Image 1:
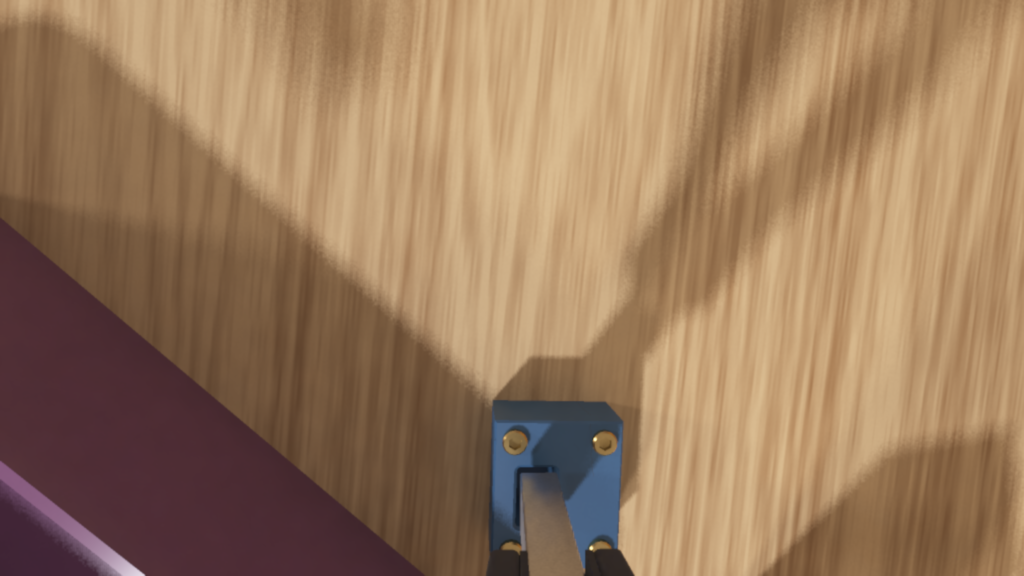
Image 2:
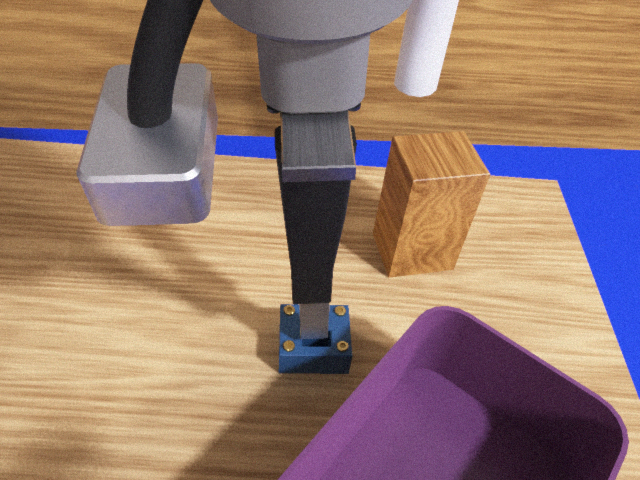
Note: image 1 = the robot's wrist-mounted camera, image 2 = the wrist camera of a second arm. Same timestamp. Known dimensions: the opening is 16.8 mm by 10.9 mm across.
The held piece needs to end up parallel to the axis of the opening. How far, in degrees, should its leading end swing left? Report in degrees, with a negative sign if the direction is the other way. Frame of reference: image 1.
2
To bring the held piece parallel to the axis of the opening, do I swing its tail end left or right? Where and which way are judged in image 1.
right
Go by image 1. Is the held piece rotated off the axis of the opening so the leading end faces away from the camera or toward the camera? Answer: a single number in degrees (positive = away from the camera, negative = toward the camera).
4
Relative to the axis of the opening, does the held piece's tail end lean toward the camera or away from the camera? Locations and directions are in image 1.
toward
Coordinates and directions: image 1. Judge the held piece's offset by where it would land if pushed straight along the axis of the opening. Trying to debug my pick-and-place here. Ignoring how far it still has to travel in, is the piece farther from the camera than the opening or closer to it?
Closer
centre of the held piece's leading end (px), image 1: (539, 502)
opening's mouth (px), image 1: (536, 498)
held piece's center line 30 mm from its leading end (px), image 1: (548, 562)
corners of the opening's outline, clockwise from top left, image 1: (517, 467), (557, 468), (554, 527), (515, 528)
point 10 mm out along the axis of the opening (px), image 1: (540, 515)
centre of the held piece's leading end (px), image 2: (313, 331)
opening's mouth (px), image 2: (316, 337)
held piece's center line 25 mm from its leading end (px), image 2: (314, 307)
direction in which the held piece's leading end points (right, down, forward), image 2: [-0.01, 0.63, 0.78]
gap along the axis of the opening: 7 mm
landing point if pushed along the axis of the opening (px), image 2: (313, 337)
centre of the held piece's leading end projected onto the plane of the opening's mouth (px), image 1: (536, 491)
